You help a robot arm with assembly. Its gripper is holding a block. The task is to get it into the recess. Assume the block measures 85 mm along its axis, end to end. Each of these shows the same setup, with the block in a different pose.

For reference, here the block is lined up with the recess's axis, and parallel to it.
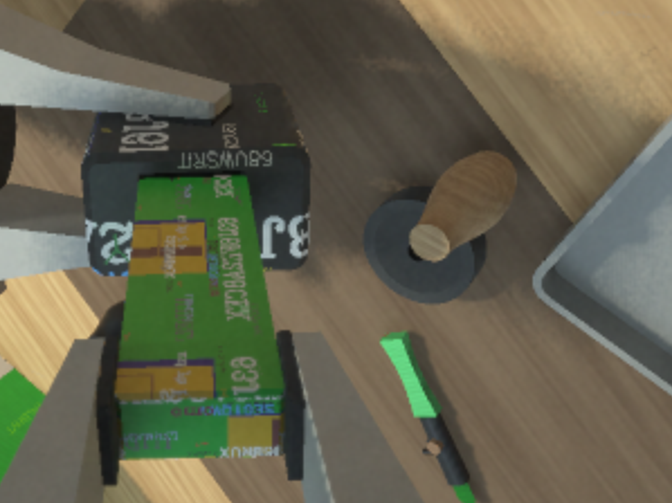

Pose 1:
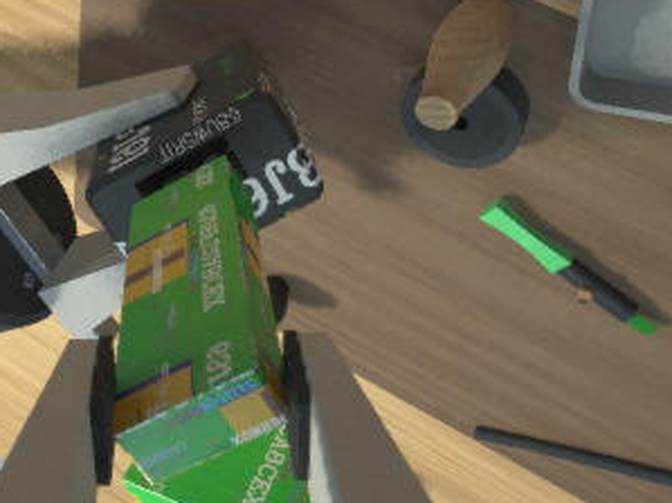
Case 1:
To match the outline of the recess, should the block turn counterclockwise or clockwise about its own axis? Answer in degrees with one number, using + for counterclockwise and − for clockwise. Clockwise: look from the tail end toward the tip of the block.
0
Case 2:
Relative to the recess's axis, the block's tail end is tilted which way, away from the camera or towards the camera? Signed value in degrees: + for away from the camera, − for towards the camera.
0
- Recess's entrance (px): (191, 180)

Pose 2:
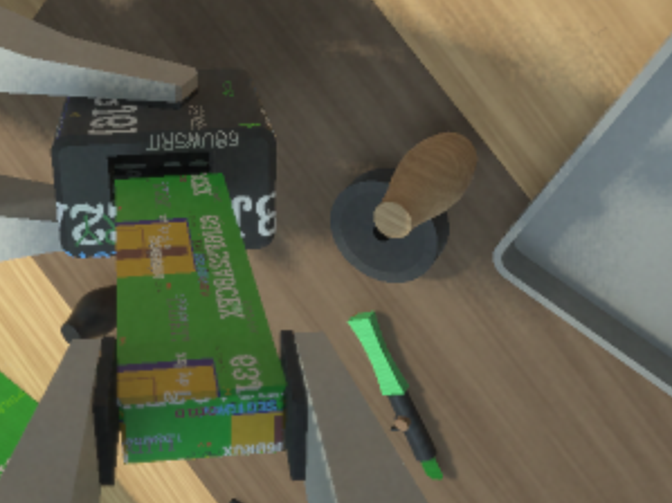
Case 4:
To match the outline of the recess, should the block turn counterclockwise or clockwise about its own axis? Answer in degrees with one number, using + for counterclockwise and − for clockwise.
0
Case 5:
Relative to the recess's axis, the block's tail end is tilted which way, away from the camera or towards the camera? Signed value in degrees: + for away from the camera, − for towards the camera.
0
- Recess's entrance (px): (162, 179)

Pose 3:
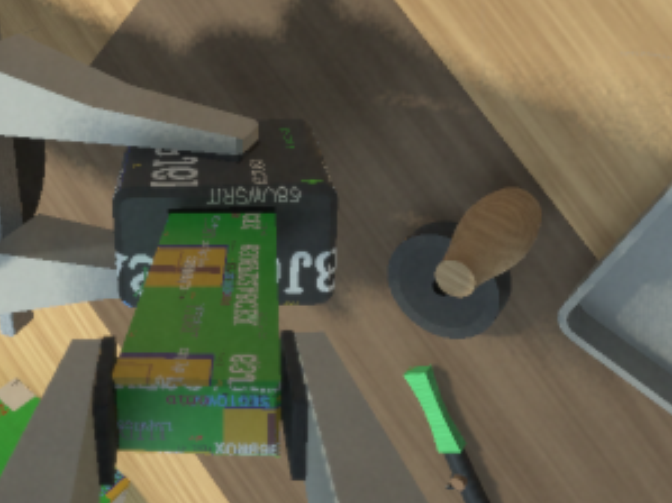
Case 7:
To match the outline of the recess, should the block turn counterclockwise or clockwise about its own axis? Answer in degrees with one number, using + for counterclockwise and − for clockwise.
0
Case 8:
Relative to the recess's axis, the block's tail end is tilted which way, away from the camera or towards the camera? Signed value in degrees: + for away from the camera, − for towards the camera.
-6
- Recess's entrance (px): (222, 232)

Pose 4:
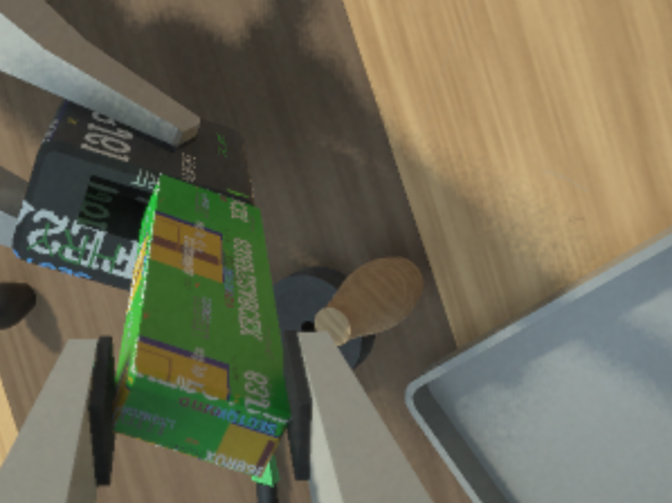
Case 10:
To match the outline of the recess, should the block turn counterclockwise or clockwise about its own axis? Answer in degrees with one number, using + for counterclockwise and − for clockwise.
2
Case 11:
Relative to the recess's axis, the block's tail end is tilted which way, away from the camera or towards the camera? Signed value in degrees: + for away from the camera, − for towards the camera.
-2
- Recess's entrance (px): (135, 215)
